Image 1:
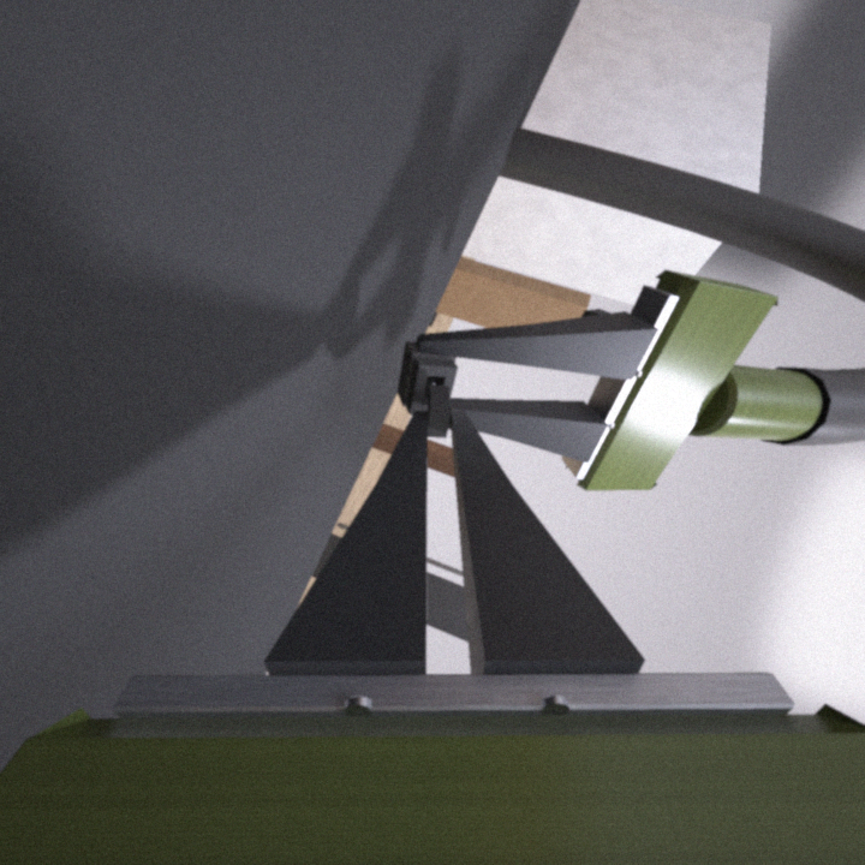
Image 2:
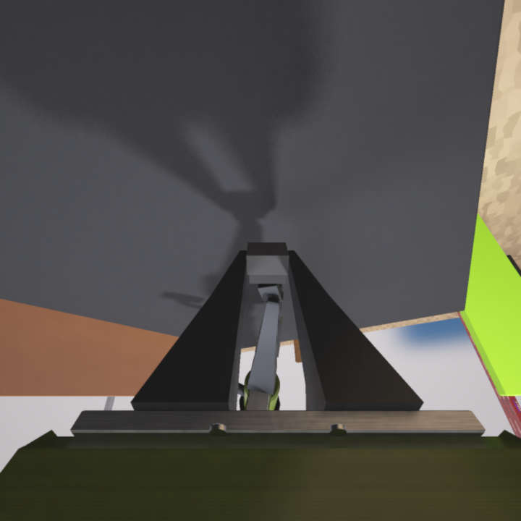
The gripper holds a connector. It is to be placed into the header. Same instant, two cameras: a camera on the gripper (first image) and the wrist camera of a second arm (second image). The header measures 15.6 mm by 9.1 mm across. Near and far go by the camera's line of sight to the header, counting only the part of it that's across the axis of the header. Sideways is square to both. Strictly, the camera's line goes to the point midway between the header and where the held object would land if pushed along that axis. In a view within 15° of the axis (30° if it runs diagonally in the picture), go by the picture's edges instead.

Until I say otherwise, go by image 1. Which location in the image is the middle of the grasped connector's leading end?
(438, 396)
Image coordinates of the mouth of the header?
(433, 390)
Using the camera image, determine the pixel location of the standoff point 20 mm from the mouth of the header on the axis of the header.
(445, 413)
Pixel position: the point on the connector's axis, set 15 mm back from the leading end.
(438, 420)
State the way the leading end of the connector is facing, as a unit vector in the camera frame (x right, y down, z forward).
[-0.01, -0.78, 0.63]
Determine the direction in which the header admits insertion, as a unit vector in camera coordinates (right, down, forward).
[-0.26, -0.57, 0.78]
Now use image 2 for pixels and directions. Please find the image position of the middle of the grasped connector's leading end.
(267, 282)
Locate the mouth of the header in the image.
(266, 277)
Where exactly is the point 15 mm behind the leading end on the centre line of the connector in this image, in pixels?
(272, 295)
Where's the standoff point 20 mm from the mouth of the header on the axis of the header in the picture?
(266, 298)
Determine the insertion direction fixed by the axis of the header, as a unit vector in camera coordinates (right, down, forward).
[0.00, -0.89, -0.46]
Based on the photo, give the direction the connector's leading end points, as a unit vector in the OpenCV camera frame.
[-0.30, -0.75, -0.60]
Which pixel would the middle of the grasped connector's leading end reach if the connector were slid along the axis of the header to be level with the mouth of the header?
(267, 277)
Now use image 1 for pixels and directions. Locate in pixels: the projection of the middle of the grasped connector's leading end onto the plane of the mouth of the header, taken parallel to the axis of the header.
(435, 391)
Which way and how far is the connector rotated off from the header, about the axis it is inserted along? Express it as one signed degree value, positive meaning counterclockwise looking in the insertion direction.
+8.4°
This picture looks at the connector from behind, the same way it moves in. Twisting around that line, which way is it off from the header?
Counterclockwise.
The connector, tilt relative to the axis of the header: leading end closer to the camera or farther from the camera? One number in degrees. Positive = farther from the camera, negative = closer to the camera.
-7.9
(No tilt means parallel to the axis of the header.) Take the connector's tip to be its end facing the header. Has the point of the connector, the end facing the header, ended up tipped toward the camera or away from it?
Toward the camera
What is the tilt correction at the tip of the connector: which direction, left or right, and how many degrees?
Left, 19.2°
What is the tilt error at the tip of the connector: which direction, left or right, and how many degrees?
Right, 19.2°
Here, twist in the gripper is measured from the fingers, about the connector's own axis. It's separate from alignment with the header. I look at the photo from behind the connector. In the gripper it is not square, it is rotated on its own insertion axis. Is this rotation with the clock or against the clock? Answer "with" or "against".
with
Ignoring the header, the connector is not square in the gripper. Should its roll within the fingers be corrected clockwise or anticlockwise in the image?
Anticlockwise
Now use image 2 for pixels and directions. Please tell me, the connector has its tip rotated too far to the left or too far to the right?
Too far to the left.
